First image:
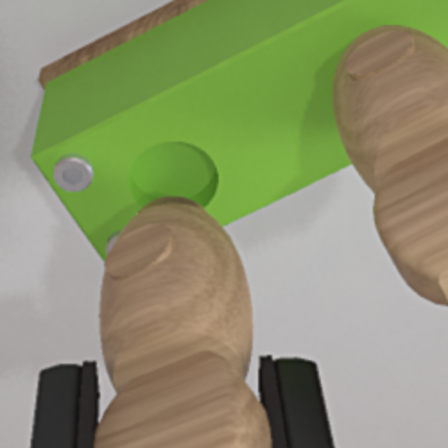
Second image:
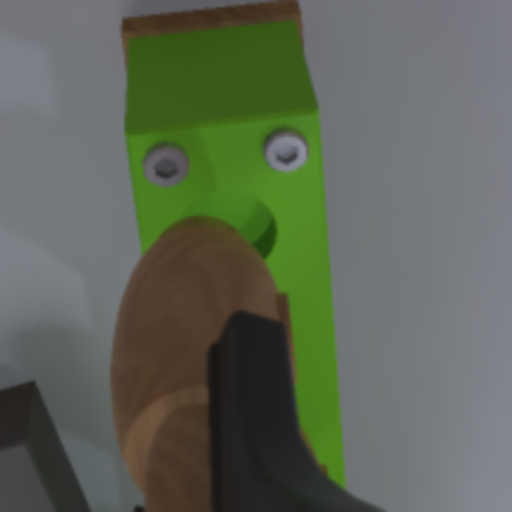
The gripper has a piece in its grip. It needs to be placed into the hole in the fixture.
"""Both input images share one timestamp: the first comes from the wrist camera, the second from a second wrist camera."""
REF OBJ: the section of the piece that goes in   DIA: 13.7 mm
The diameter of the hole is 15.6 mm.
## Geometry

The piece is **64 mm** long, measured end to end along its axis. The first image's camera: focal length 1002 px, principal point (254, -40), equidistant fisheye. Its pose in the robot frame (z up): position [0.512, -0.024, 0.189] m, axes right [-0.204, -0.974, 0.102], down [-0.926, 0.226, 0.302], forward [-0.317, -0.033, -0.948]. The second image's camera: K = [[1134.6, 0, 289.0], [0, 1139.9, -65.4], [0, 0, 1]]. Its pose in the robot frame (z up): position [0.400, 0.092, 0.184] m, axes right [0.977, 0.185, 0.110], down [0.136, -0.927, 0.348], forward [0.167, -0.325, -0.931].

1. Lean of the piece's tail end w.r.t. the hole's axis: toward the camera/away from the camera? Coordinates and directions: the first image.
Away

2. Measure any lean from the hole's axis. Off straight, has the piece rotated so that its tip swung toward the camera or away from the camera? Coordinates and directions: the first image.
Toward the camera

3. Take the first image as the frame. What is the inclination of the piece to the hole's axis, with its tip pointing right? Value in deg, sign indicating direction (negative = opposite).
+1

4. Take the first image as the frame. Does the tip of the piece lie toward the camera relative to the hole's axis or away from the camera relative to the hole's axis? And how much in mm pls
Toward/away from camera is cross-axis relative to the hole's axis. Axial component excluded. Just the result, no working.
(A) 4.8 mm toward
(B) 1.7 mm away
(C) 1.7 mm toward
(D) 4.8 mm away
D

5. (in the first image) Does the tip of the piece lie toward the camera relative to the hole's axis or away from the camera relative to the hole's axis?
Away
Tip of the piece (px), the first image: (172, 227)
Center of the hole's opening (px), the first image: (173, 180)
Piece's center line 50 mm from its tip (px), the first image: (181, 443)
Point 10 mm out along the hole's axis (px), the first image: (175, 211)
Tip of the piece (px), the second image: (199, 254)
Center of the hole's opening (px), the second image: (226, 234)
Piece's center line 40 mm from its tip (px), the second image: (205, 466)
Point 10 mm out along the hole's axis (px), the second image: (230, 276)
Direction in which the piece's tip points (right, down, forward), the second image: [-0.09, -0.33, 0.94]
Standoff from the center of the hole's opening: 7.6 mm
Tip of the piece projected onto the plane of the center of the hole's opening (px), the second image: (197, 223)
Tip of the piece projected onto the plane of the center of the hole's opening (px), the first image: (171, 204)
